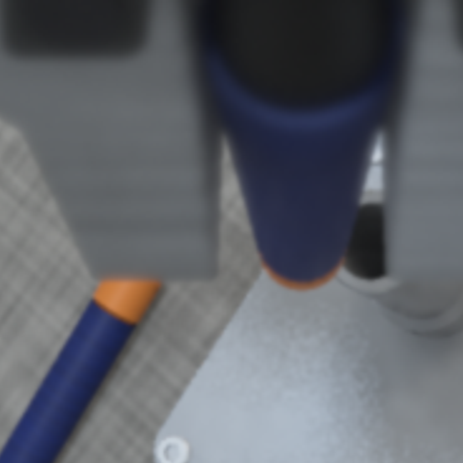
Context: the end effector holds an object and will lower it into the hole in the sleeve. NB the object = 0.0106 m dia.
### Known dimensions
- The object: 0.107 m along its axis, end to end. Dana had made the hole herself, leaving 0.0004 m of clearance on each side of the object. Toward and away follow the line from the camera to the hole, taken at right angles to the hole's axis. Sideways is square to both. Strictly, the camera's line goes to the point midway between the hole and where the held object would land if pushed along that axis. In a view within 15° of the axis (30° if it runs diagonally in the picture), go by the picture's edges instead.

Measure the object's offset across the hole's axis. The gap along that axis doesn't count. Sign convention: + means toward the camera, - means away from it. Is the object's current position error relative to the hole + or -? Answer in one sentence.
The error is +.
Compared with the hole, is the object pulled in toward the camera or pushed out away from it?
Pulled in
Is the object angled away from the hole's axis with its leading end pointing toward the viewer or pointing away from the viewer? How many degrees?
18° away
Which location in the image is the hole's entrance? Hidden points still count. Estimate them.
[372, 241]
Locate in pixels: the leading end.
[302, 247]
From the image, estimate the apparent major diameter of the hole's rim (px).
79
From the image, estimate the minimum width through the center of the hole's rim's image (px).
73
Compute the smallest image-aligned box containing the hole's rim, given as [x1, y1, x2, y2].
[335, 202, 410, 279]
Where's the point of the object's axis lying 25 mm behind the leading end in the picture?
[302, 216]
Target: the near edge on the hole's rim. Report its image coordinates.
[404, 260]
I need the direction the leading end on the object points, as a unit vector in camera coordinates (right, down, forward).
[0.00, -0.06, 1.00]
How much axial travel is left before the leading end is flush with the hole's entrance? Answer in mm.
31 mm
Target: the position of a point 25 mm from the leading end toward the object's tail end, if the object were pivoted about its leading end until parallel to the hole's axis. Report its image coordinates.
[222, 203]
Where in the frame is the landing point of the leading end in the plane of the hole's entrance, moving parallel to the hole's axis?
[372, 286]
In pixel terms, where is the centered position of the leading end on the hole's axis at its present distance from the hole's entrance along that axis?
[301, 194]
